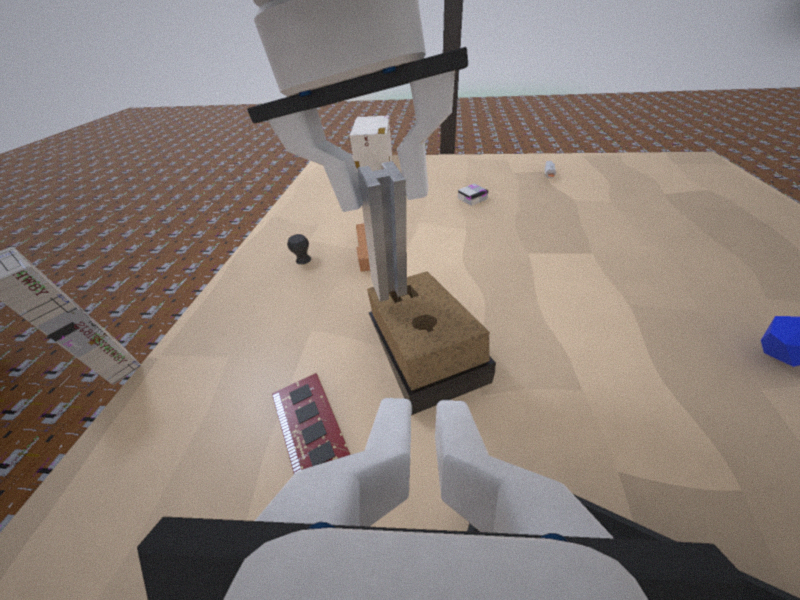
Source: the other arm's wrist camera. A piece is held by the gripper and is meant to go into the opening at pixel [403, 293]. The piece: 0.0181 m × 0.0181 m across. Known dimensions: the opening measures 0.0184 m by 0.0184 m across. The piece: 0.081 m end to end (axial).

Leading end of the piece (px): (389, 289)
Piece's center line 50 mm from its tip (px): (384, 226)
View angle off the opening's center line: 59.1°
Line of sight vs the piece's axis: 42.3°
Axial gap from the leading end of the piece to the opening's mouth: 13.7 mm
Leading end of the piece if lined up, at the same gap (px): (400, 276)
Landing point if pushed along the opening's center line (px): (392, 306)
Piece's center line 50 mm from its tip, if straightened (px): (375, 214)

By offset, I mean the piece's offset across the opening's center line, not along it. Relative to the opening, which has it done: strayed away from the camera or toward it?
toward

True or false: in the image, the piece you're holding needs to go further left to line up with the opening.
False

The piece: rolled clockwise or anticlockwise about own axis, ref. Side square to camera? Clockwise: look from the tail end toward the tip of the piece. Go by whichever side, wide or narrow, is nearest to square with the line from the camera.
Anticlockwise

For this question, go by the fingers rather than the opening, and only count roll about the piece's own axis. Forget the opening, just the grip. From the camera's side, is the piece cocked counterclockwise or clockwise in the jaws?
counterclockwise

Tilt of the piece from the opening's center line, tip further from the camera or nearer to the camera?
Further

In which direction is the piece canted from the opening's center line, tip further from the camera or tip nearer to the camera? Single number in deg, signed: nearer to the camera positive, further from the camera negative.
-18.2

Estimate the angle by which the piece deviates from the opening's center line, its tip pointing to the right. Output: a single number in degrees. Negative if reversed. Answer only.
-4.6

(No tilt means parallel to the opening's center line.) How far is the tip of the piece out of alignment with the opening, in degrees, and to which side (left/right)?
4.6 degrees, left
